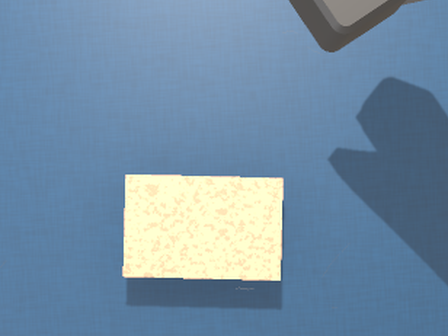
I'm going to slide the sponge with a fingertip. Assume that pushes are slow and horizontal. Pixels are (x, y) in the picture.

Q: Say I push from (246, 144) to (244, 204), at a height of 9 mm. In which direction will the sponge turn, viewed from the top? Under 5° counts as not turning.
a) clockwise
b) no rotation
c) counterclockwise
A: a
